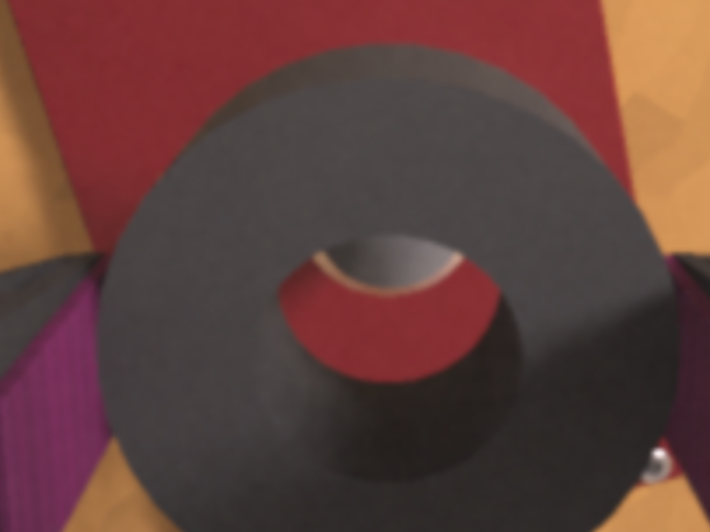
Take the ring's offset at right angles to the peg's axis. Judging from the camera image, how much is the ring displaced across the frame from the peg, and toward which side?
1 mm toward the left
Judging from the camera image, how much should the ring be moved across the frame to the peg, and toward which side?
1 mm toward the right
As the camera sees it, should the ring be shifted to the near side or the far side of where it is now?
the far side
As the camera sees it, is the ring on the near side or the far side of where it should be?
the near side
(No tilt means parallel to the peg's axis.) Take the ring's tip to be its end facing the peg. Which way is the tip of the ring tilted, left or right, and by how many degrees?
Right, 3 degrees
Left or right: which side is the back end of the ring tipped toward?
Left
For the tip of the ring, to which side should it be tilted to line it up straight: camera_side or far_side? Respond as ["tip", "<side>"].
["tip", "camera_side"]
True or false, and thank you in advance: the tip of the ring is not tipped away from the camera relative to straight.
False
